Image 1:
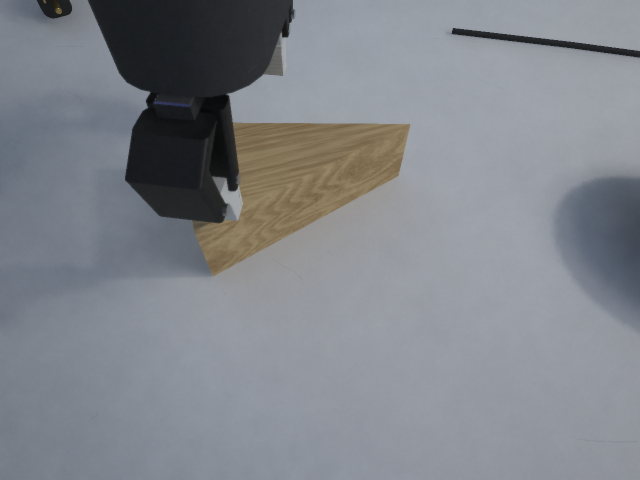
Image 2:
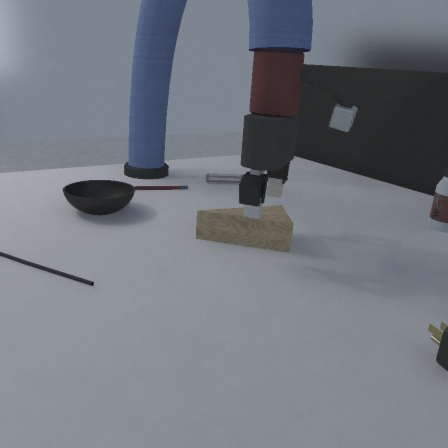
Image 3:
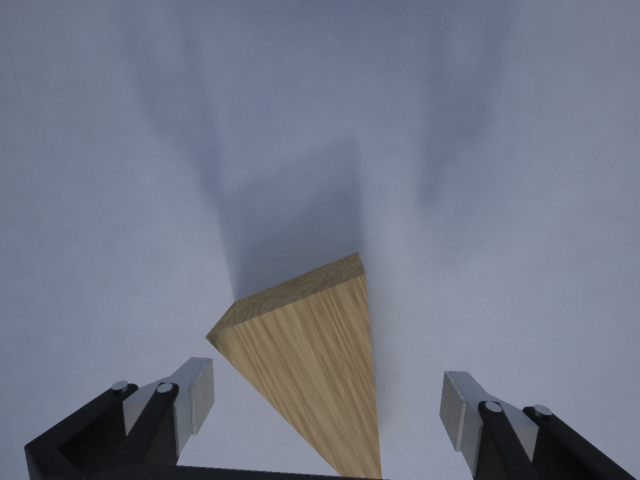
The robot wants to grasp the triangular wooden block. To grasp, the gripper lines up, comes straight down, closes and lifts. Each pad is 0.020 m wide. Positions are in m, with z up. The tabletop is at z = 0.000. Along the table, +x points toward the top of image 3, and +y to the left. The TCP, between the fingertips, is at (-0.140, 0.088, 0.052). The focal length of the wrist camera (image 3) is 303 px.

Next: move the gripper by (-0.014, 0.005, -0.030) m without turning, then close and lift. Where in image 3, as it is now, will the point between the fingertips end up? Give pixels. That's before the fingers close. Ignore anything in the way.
(317, 371)

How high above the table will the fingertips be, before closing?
0.022 m

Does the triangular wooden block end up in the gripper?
Yes.

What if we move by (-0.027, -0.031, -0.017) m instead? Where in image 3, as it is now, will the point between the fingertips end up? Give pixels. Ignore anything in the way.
(393, 415)
